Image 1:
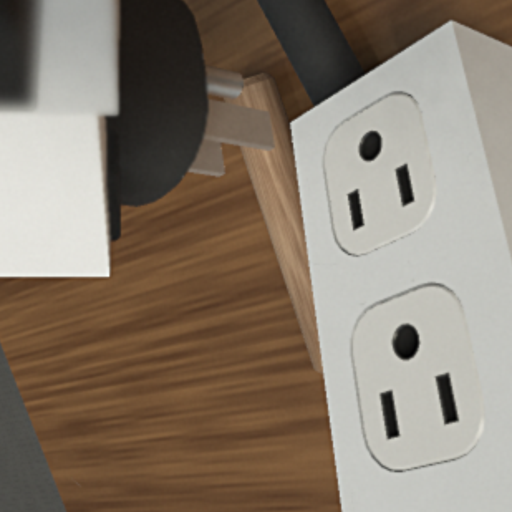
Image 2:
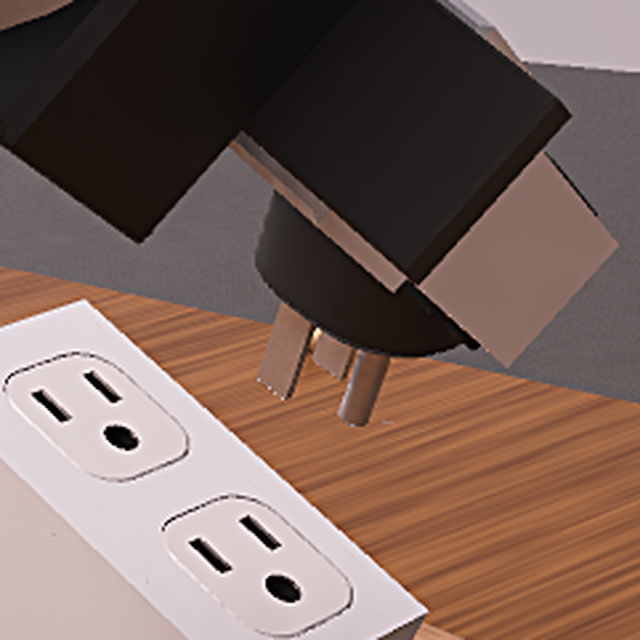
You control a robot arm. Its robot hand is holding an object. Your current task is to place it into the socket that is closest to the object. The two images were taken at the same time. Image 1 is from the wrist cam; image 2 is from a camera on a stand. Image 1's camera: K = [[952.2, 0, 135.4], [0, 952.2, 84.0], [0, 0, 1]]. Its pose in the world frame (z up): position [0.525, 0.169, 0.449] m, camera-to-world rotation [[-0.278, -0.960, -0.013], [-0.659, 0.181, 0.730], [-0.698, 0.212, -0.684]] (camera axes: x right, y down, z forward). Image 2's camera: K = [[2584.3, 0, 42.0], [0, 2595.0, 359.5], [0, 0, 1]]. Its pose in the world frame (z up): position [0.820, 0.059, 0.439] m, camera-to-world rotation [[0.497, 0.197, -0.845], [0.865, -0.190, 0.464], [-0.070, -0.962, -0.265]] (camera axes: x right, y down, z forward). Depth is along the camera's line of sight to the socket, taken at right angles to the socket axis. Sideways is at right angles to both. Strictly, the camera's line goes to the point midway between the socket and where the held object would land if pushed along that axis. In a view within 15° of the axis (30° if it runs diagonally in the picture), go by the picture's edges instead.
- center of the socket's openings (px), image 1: (375, 173)
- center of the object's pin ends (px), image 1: (241, 117)
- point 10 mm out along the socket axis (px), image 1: (337, 161)
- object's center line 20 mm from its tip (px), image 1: (145, 98)
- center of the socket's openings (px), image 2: (257, 564)
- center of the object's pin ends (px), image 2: (324, 398)
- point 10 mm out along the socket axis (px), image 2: (280, 519)
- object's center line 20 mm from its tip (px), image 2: (364, 288)
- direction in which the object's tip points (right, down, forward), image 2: [-0.23, 0.82, 0.53]
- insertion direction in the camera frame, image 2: [-0.32, 0.76, 0.57]
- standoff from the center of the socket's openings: 36.8 mm
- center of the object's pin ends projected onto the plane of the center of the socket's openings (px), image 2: (237, 571)
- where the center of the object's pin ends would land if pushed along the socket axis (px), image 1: (393, 165)

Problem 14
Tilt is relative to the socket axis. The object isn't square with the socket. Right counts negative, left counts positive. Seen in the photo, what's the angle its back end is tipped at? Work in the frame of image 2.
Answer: 6.2°

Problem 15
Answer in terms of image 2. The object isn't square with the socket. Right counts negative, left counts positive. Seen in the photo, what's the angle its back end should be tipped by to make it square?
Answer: -6.2°

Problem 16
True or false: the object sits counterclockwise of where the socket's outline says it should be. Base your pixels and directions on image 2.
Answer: False.

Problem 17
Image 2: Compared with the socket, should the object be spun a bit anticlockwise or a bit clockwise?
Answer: anticlockwise

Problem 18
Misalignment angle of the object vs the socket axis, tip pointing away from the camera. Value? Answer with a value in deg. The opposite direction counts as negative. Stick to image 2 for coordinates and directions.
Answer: -2.2

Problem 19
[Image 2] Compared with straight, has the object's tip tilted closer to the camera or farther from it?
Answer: Closer to the camera.

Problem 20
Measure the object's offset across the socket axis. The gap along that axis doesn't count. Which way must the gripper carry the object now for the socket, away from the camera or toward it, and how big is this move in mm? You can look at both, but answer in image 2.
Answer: Away from the camera, 4.0 mm.

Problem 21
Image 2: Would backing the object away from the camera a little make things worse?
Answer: No

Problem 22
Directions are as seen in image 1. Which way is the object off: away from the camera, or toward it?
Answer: toward

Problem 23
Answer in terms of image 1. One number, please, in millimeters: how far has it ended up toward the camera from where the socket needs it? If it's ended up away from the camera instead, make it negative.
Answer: +4.0 mm
